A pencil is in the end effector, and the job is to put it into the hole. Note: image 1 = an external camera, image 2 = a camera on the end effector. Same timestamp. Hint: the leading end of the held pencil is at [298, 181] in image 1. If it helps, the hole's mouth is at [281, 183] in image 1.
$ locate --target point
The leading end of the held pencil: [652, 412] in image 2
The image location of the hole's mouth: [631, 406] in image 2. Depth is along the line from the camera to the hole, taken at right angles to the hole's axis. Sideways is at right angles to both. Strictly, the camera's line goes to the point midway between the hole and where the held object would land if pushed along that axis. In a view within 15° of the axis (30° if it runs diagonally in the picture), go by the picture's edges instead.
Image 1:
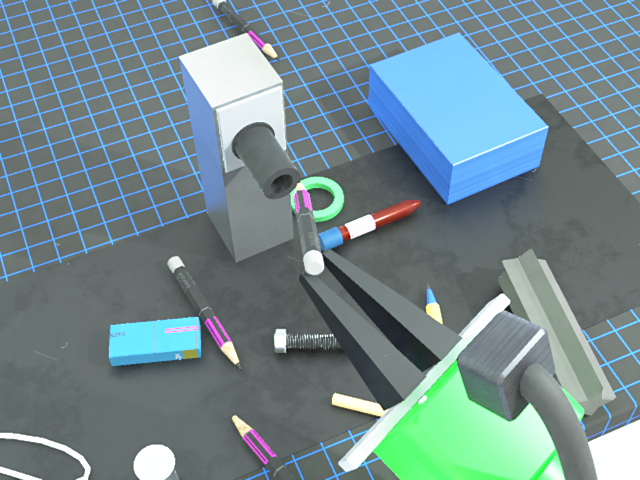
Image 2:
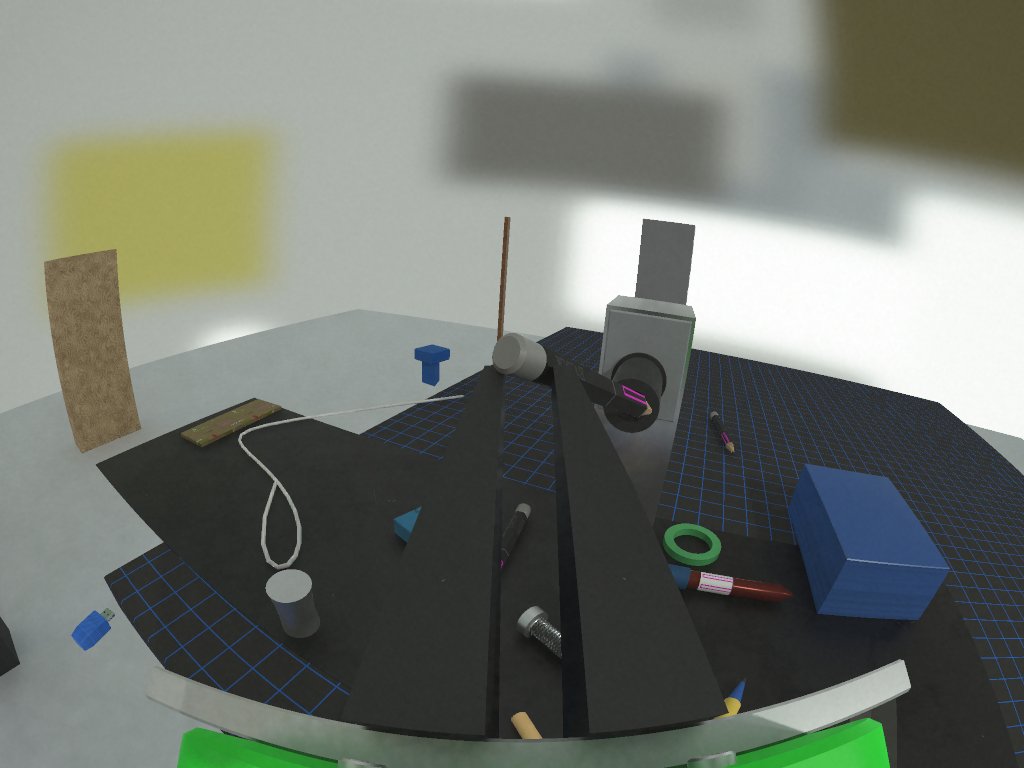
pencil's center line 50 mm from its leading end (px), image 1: [306, 220]
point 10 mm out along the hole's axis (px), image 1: [289, 195]
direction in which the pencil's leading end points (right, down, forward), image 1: [-0.10, -0.47, 0.88]
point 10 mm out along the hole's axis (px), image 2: [628, 414]
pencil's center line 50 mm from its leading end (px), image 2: [603, 391]
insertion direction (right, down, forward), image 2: [0.33, -0.29, 0.90]
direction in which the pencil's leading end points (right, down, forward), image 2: [0.57, 0.18, 0.80]
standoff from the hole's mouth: 0.33 cm
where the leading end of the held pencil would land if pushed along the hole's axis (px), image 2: [653, 409]
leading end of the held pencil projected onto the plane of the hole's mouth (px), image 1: [296, 177]
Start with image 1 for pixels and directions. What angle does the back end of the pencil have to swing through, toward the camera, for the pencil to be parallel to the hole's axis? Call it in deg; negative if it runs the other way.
-29.5
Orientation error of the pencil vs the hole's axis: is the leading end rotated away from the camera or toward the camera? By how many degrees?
away, 29.5°
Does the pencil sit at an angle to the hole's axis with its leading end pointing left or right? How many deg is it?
right, 10.3°
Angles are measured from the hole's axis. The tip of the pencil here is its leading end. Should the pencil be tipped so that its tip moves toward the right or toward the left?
Its tip should move toward the left.
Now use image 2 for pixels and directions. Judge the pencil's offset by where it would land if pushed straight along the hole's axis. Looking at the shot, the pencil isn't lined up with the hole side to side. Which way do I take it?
Left
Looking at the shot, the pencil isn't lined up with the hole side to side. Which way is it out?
Right
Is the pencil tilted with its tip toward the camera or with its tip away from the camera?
It's tilted 23.9° with its tip away from the camera.
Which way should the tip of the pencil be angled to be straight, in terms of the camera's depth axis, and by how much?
Toward the camera, 23.9°
